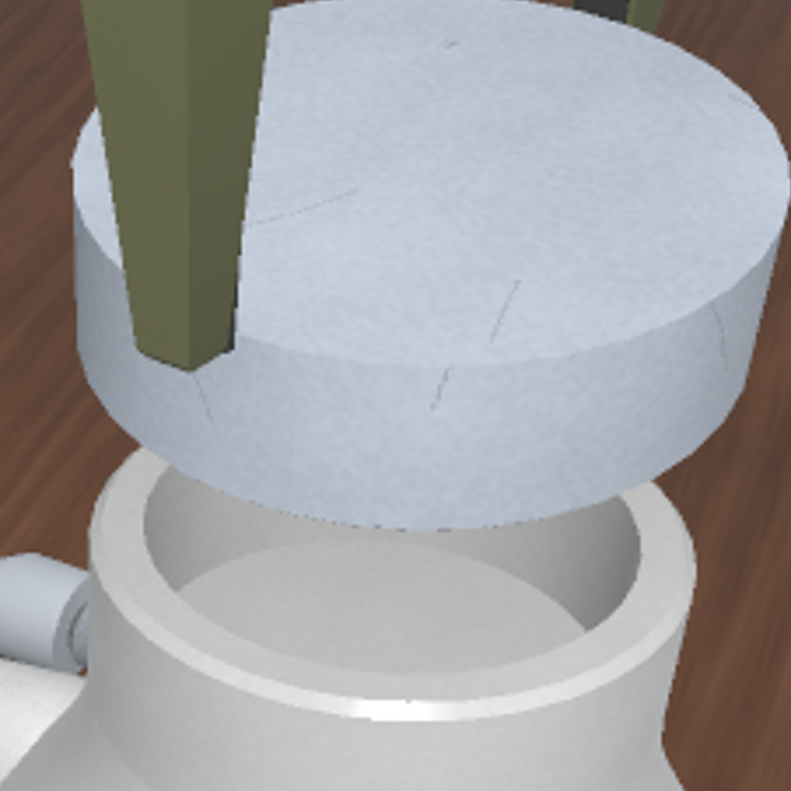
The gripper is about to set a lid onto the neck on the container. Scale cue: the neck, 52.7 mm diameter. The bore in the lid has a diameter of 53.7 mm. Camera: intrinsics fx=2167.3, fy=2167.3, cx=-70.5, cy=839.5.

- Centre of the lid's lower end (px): [405, 321]
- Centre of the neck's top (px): [388, 526]
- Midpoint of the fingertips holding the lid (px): [411, 213]
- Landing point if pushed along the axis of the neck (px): [389, 462]
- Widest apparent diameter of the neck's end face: 582 px
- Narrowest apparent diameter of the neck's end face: 317 px
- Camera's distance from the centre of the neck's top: 19.8 cm
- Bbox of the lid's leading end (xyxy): [77, 150, 750, 531]

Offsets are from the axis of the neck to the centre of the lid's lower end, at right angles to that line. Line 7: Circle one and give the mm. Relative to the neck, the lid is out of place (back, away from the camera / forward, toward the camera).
Back, away from the camera, 10.6 mm

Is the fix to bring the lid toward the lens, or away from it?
Toward the lens, 10.6 mm.

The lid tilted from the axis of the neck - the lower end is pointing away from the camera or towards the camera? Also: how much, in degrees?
Away, 6°
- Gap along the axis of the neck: 14.3 mm
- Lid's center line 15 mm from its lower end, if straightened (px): [425, 157]
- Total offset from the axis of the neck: 10.6 mm
